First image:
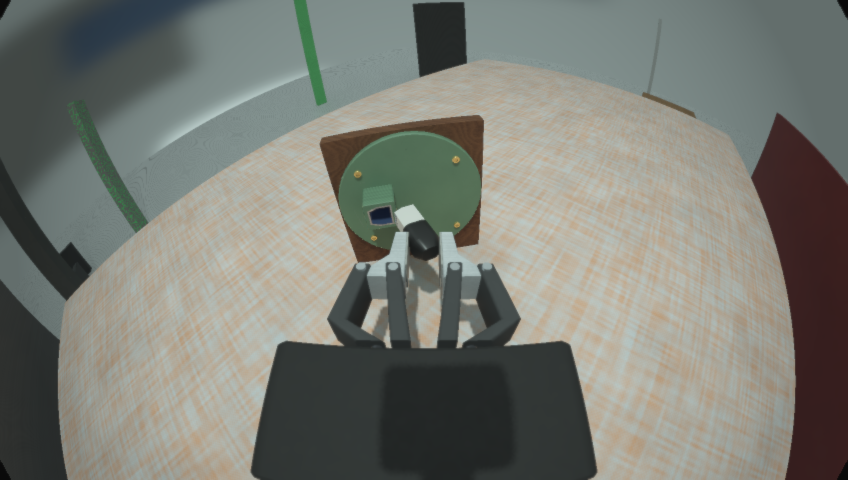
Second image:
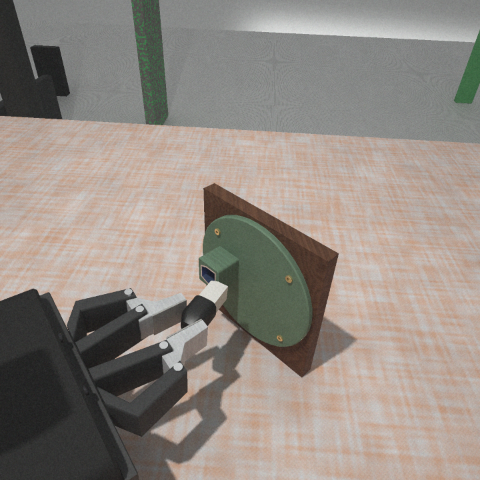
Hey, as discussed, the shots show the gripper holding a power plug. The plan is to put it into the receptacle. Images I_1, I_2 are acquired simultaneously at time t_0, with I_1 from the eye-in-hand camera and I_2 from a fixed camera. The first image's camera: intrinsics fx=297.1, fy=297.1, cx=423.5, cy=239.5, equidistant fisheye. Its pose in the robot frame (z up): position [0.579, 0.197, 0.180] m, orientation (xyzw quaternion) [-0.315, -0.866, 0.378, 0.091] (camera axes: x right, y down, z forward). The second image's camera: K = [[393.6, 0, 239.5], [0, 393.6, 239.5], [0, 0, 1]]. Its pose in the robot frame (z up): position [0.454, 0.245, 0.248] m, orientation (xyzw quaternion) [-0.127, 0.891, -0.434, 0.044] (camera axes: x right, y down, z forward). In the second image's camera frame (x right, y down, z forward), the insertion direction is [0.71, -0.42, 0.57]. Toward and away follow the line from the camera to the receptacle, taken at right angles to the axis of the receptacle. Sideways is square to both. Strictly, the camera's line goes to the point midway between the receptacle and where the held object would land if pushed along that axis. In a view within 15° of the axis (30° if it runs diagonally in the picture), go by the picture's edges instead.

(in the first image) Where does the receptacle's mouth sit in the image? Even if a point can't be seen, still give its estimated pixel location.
[380, 216]

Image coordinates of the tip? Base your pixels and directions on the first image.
[404, 215]

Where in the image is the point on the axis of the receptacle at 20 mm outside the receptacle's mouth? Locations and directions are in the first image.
[382, 238]

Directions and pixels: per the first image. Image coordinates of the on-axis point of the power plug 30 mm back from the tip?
[425, 245]

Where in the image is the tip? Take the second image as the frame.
[219, 288]

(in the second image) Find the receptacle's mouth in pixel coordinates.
[208, 275]

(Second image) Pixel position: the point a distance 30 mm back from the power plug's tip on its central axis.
[193, 320]

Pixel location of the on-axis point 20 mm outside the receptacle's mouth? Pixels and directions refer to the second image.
[184, 290]

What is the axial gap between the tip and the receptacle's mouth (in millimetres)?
3.2 mm

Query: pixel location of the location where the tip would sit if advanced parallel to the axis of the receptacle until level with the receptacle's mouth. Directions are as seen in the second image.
[222, 286]

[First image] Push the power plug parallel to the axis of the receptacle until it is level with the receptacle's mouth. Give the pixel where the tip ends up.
[403, 211]

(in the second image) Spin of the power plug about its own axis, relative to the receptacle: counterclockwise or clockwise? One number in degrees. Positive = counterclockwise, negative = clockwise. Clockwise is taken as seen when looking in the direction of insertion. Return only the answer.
-5

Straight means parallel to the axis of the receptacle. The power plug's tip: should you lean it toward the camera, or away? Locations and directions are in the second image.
toward

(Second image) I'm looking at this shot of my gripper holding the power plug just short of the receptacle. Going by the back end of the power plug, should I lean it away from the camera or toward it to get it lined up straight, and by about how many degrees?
Away from the camera, 11°

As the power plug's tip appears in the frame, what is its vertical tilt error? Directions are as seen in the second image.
Tip tilted up

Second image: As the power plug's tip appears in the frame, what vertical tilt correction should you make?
Tip tilted down

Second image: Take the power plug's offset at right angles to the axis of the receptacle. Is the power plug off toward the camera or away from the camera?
toward the camera

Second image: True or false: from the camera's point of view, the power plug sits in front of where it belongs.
True

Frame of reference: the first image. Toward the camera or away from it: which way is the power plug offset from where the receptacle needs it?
Toward

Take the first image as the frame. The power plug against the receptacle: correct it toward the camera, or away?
away
